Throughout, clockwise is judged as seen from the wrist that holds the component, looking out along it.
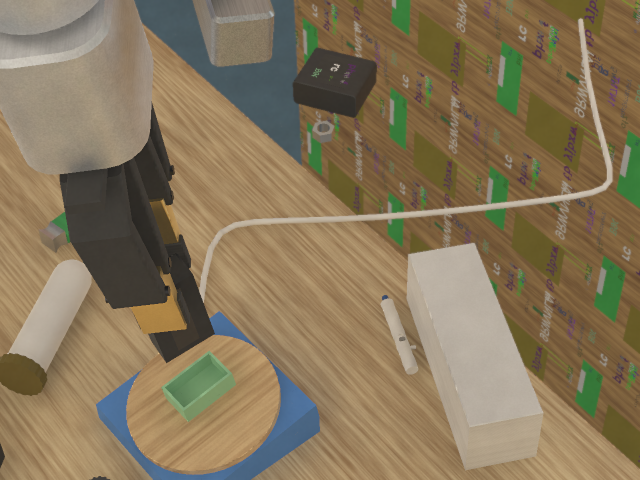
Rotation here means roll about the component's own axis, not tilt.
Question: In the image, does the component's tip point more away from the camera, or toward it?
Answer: away
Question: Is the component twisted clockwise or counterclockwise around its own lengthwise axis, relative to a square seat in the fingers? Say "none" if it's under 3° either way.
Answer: counterclockwise
